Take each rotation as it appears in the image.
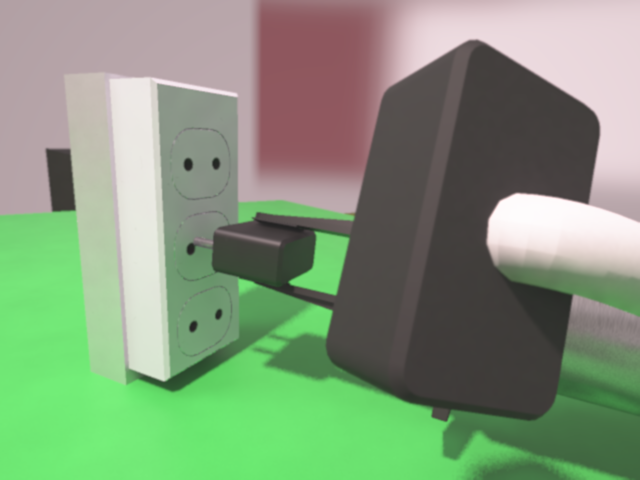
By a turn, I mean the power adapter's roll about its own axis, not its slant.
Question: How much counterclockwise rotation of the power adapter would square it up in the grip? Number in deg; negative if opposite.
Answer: -20
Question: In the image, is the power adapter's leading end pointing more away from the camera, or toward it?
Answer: Away
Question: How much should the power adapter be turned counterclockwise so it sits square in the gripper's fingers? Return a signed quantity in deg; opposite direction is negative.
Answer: -20
